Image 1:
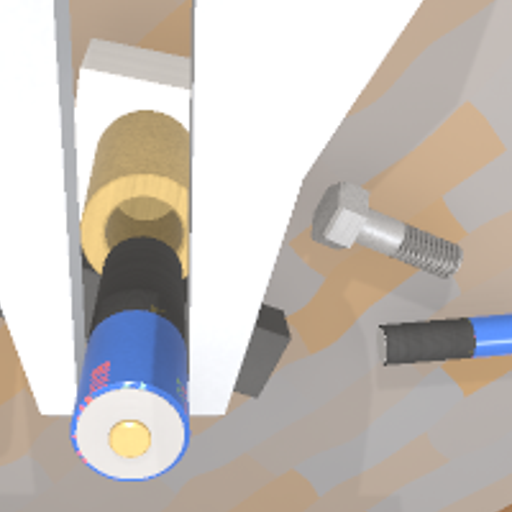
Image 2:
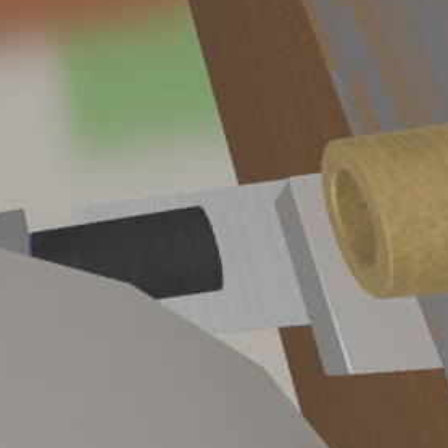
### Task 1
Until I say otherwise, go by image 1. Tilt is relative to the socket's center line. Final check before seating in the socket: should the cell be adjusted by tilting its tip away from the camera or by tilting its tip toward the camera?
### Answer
It should be adjusted by tilting its tip 5° toward the camera.

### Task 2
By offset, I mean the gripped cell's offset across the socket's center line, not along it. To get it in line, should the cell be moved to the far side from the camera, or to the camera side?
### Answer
To the far side from the camera, 3.9 mm.
